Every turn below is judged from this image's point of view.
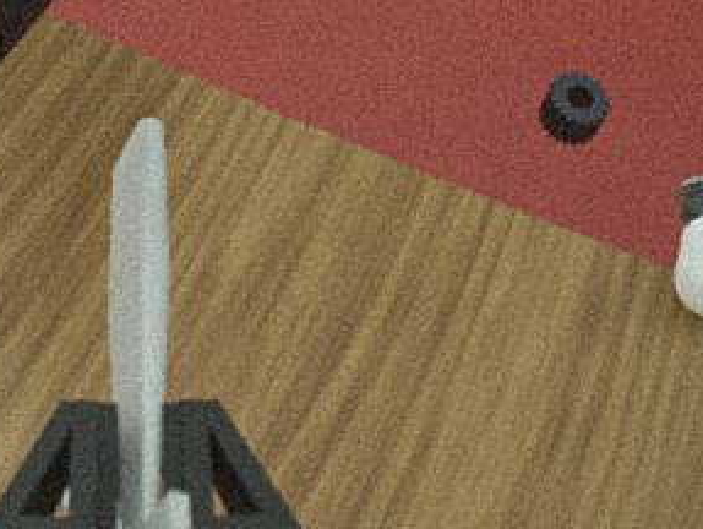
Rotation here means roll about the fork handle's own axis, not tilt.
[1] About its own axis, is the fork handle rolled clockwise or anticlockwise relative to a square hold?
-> clockwise
